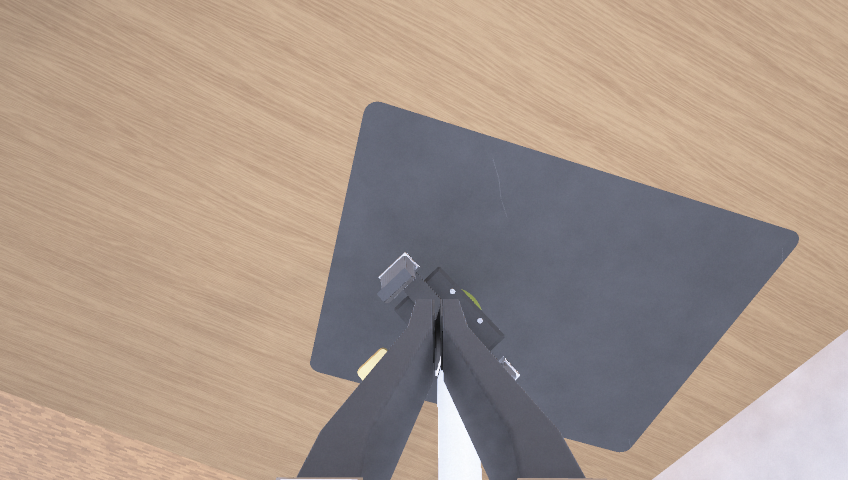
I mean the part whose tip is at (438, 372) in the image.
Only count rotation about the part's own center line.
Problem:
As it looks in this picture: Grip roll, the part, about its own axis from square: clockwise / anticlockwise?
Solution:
Clockwise

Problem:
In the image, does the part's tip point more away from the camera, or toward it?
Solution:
Away

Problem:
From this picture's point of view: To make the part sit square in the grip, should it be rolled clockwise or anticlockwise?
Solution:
Anticlockwise
